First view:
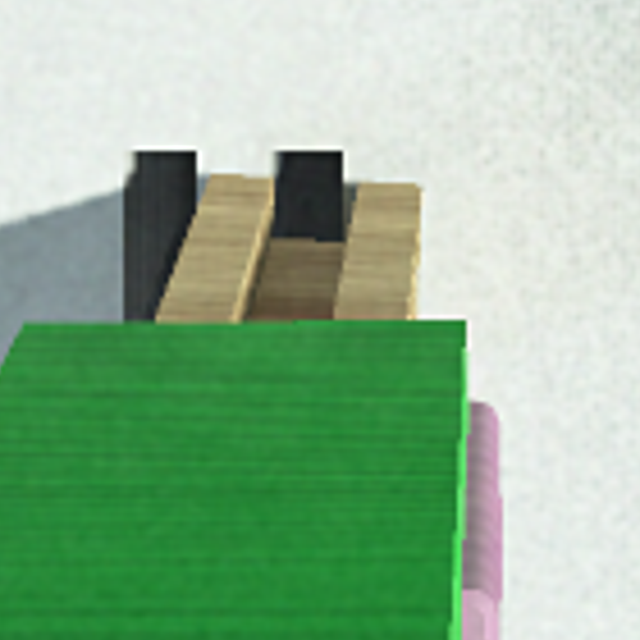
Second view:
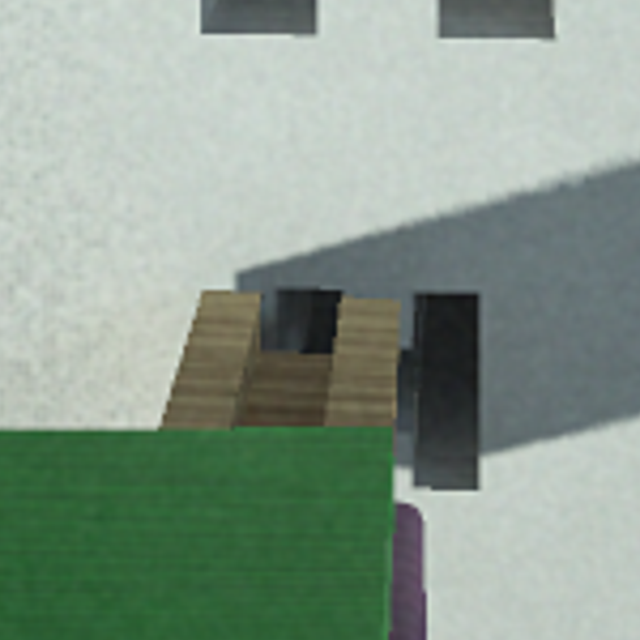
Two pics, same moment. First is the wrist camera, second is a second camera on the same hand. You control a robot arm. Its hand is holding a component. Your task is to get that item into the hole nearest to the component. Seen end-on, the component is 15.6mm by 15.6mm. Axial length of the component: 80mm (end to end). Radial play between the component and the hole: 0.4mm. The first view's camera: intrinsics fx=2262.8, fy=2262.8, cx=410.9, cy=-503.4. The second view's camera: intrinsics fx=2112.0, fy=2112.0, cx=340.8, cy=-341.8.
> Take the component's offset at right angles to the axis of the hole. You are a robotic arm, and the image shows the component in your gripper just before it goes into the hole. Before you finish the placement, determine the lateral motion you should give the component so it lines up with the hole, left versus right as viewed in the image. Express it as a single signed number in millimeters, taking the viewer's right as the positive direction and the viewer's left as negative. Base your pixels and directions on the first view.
-6 mm

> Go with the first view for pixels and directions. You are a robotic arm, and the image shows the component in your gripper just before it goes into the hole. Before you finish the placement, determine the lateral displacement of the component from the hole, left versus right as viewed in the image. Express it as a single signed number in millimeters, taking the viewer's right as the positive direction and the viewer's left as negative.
+6 mm

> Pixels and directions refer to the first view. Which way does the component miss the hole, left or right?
right

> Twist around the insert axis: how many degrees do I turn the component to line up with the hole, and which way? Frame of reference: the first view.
2°, counterclockwise

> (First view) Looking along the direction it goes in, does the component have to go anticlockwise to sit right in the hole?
Yes

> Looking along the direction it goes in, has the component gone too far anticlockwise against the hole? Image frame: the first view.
No
